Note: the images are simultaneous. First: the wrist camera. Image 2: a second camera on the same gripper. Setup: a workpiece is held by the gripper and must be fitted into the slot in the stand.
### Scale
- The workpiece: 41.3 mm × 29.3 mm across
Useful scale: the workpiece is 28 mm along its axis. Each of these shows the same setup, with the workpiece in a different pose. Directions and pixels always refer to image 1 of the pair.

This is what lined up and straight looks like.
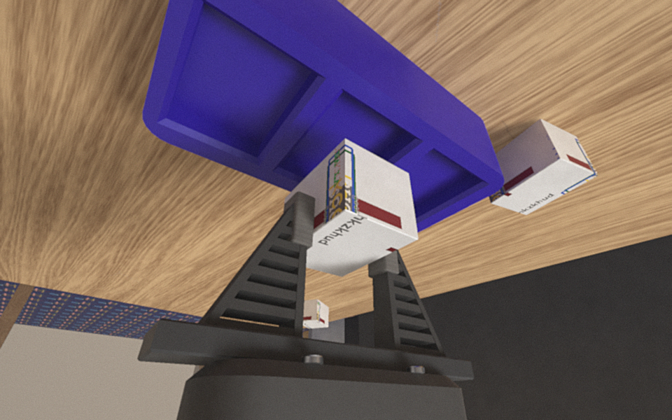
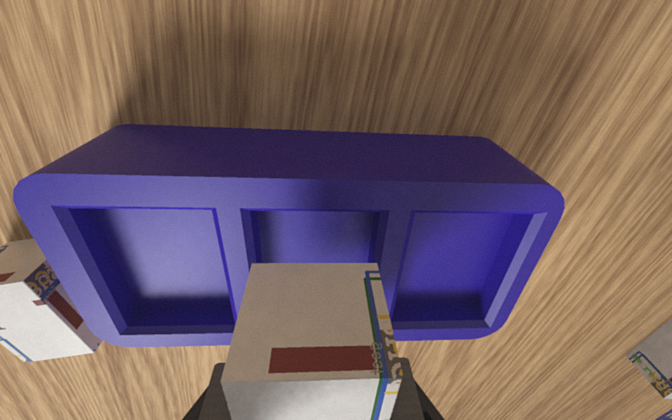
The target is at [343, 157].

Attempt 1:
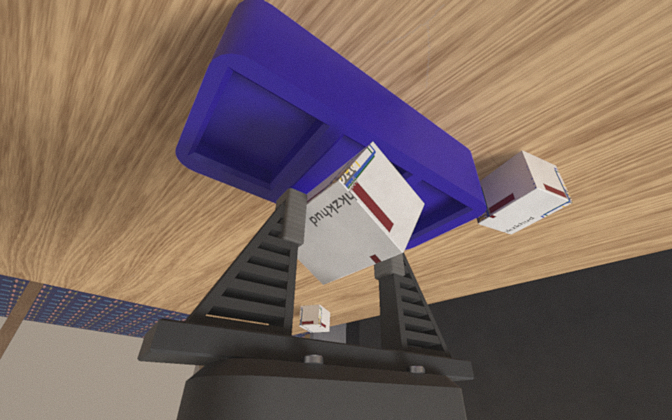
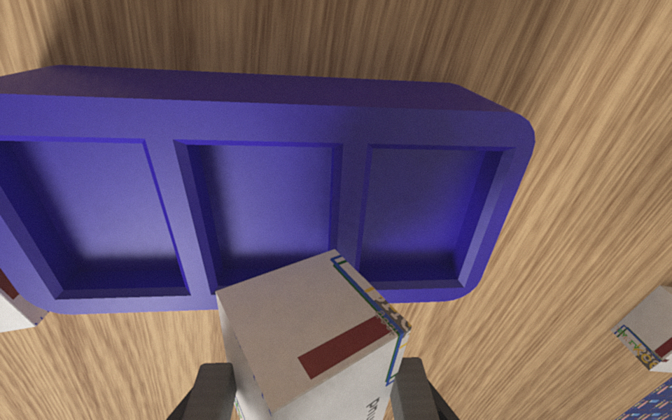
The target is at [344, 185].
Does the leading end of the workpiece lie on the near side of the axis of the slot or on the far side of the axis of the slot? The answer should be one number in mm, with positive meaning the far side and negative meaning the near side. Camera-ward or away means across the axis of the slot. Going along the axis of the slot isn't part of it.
-16.7
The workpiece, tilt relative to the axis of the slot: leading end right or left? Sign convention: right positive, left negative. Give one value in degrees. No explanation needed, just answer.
23.1
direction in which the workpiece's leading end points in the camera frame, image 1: [0.42, -0.55, 0.72]

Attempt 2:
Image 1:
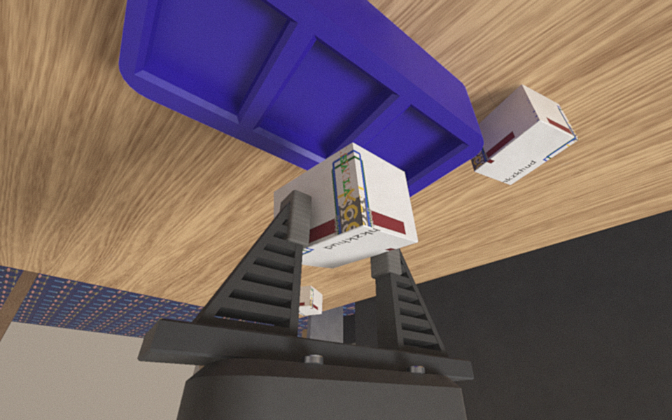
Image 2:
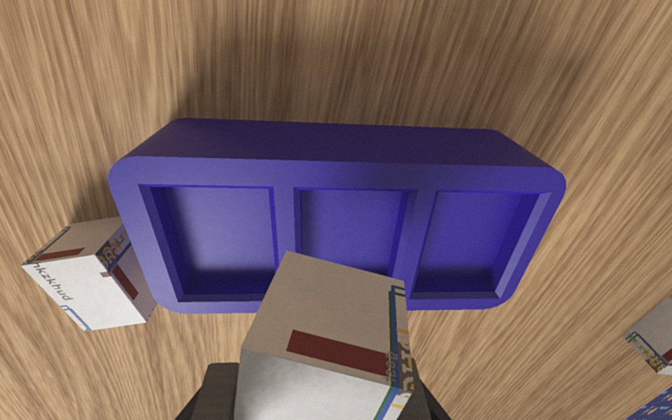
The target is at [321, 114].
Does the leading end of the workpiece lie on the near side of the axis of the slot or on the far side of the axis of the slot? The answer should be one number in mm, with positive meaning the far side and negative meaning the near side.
5.6
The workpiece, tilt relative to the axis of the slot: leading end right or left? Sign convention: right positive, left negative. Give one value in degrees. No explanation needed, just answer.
-6.2
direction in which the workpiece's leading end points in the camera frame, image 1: [-0.10, -0.92, 0.38]

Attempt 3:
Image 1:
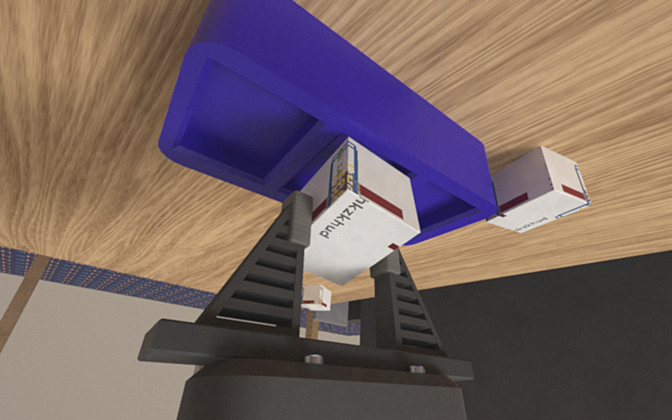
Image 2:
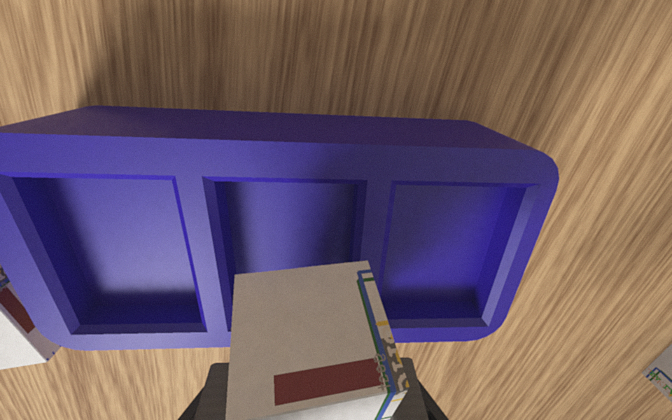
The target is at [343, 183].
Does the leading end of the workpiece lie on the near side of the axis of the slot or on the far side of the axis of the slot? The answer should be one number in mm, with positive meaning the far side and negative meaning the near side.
-9.8
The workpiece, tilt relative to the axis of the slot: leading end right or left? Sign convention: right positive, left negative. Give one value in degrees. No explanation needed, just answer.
-1.4
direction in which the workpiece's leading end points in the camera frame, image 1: [0.02, -0.71, 0.71]

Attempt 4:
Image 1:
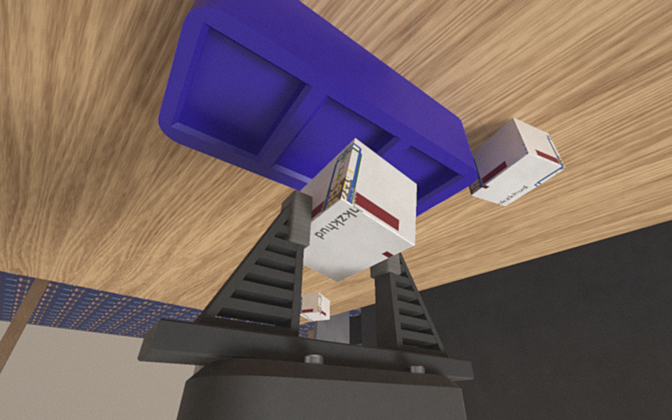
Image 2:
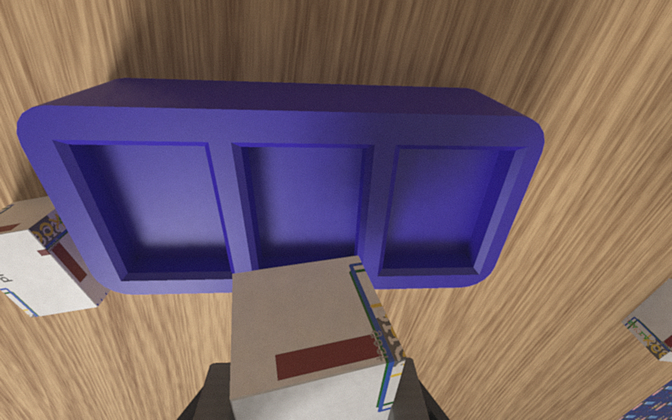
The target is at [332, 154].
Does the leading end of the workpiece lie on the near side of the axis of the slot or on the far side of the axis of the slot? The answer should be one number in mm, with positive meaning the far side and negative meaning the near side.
-10.2
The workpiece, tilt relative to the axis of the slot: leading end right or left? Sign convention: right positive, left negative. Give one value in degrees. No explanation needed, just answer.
9.7
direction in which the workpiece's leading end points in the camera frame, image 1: [0.17, -0.76, 0.63]

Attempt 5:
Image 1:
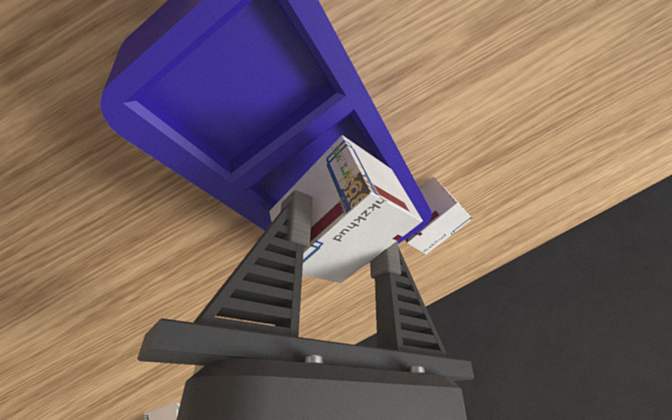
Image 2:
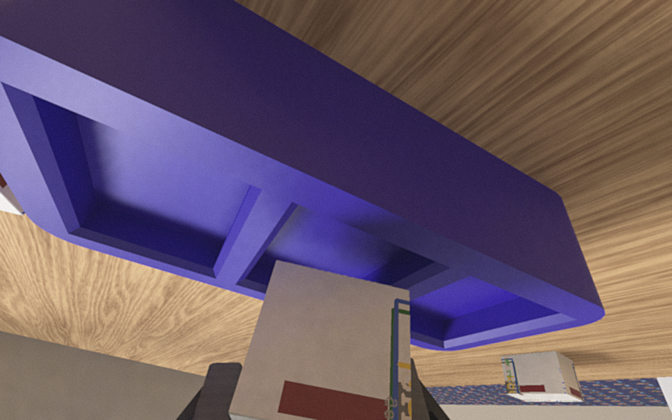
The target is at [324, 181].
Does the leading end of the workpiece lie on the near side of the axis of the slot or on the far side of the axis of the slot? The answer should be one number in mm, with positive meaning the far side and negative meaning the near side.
-2.6
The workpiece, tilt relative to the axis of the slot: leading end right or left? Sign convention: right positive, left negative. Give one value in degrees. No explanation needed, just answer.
3.8
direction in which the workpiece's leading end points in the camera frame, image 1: [-0.30, -0.73, 0.61]
